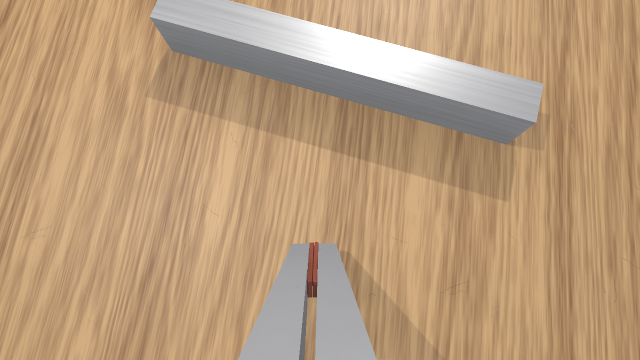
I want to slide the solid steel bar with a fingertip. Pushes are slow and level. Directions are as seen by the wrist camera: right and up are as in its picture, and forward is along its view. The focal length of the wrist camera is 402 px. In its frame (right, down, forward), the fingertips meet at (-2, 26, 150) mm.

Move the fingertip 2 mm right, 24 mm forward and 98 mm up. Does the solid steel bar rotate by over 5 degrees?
Yes

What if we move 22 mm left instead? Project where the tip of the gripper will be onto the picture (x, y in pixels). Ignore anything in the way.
(255, 249)

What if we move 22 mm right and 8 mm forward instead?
(369, 245)

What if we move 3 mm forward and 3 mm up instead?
(314, 238)
